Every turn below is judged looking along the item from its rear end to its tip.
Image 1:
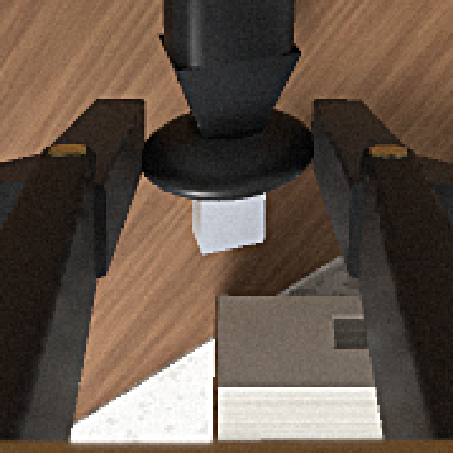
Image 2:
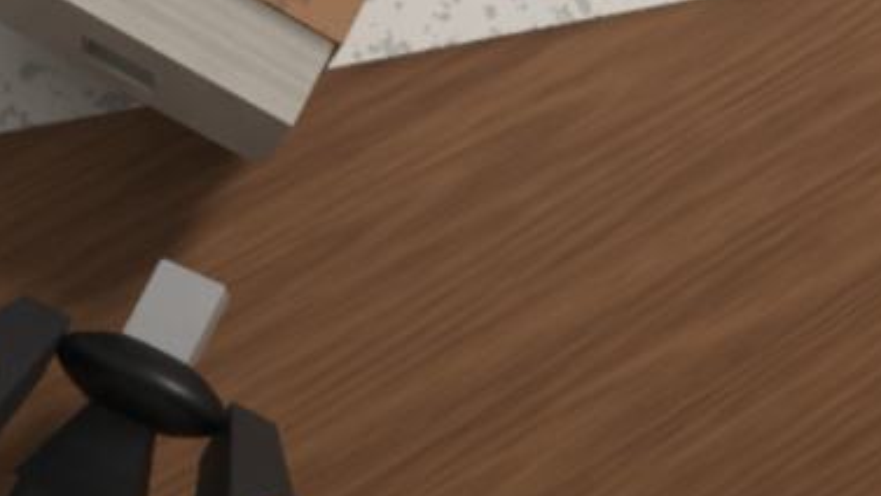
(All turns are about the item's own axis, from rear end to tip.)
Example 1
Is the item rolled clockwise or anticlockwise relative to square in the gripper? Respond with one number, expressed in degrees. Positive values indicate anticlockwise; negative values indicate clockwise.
17
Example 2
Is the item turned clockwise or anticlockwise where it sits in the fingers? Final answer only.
Anticlockwise
